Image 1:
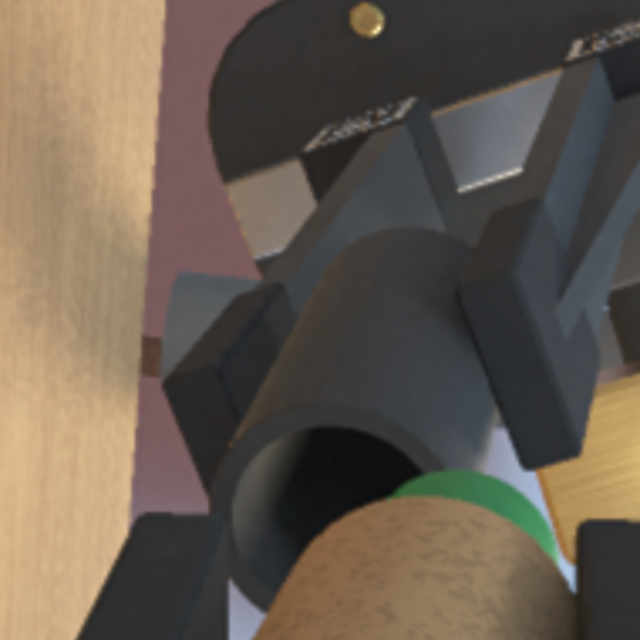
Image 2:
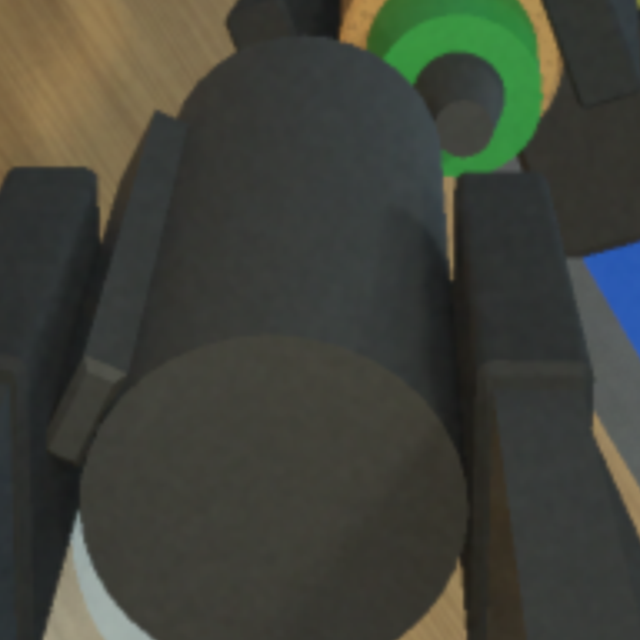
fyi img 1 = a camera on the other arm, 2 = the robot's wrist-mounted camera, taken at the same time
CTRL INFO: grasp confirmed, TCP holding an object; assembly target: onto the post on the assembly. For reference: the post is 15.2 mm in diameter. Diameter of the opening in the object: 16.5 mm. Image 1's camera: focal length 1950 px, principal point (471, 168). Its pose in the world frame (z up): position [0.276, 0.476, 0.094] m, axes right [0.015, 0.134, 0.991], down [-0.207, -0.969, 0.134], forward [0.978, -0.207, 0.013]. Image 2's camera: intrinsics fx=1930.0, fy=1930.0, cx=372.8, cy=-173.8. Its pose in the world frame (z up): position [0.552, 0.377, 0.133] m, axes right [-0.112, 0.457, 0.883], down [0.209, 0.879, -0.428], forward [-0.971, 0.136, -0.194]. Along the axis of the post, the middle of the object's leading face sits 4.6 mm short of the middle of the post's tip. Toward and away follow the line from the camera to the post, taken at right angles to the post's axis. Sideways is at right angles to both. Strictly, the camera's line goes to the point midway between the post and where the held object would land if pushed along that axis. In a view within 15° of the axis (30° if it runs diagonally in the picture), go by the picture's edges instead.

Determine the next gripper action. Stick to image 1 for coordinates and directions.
Swing the object's rear end 4.1 degrees to the right and 3.8 degrees away from the viewer, pivoting on its leading end. Move the object 9 mm to the right and 8 mm toward the viewer. Then guide it straight on.

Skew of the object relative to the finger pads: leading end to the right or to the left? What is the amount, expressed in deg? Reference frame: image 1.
Right, 0.2 degrees
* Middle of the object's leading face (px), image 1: (336, 524)
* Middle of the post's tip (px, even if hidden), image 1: (479, 518)
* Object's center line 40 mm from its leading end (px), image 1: (407, 338)
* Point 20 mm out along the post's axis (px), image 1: (512, 432)
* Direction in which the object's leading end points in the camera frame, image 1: [-0.11, 0.28, -0.96]
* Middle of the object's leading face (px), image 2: (304, 163)
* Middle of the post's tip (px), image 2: (463, 129)
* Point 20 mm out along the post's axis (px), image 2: (478, 221)
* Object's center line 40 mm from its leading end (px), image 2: (277, 469)
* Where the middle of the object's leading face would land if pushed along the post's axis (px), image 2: (306, 144)
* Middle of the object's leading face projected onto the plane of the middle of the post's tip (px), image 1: (324, 546)
